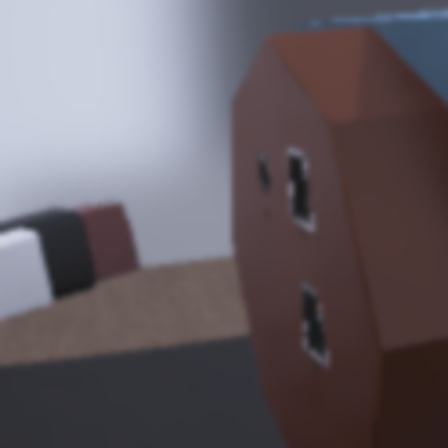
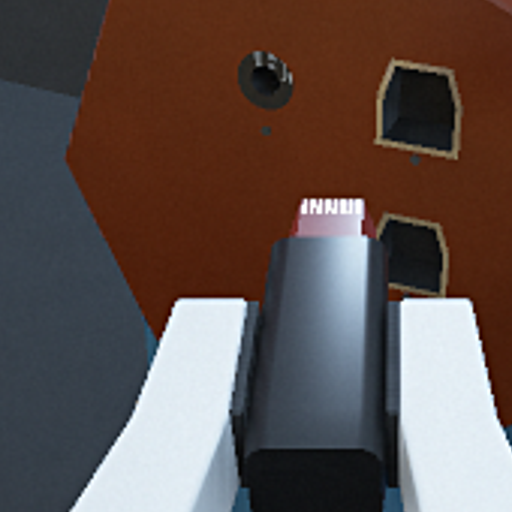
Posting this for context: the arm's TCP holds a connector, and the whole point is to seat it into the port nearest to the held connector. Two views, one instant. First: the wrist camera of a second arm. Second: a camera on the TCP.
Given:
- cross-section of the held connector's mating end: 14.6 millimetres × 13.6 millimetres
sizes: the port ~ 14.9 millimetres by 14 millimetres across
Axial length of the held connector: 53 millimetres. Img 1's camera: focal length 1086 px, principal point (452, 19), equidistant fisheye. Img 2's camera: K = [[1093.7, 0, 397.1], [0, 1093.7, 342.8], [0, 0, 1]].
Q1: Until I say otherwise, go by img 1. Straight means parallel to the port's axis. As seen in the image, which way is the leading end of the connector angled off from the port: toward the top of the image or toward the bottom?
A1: top
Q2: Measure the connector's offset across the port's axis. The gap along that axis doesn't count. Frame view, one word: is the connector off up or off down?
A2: down
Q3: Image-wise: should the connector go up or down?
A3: Up
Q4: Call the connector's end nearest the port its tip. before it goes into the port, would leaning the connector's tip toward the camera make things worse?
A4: no
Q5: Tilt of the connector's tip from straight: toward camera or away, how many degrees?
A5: Away, 17°
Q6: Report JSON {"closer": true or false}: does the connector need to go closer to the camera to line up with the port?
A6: {"closer": true}
